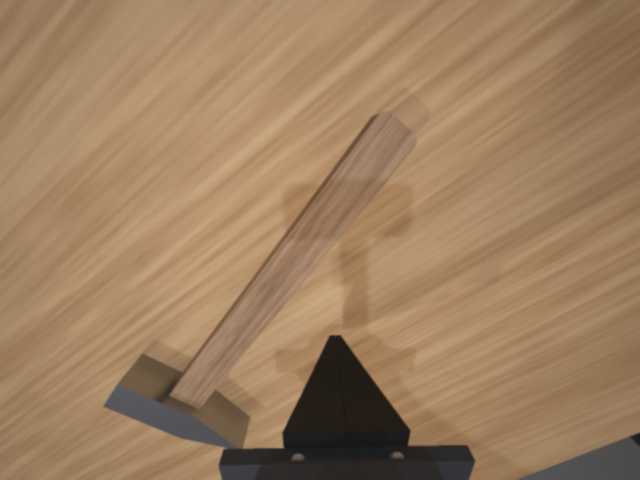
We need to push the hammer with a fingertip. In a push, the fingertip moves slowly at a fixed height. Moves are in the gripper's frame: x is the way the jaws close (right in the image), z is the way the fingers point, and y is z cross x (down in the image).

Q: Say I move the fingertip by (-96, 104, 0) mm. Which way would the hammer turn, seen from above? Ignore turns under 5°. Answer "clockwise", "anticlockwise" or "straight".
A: clockwise

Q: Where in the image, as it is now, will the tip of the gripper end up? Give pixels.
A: (202, 457)

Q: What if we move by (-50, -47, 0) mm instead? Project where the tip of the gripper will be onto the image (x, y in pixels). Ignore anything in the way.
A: (242, 276)

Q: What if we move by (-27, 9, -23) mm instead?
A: (284, 392)

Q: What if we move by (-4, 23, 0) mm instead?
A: (327, 373)
